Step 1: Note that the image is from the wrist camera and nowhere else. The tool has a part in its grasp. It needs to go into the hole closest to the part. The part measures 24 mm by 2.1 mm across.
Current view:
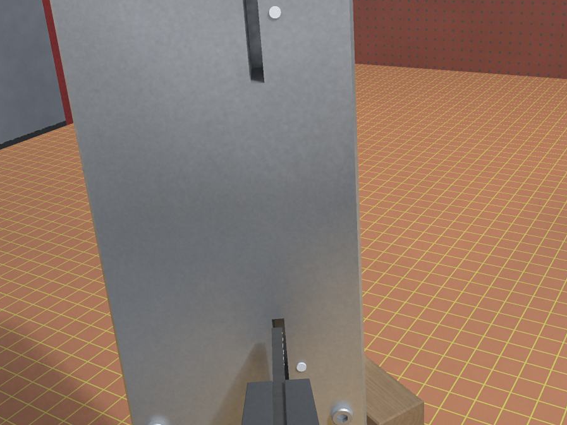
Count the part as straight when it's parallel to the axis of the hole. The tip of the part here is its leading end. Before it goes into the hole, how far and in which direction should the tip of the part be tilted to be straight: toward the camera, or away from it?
4° away from the camera
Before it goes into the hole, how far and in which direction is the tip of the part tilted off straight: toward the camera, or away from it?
4° toward the camera
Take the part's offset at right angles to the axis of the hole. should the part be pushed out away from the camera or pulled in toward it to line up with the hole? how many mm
pushed out away from the camera, 1.0 mm
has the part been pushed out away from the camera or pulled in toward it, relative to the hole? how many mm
pulled in toward the camera, 1.0 mm
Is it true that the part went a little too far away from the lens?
No
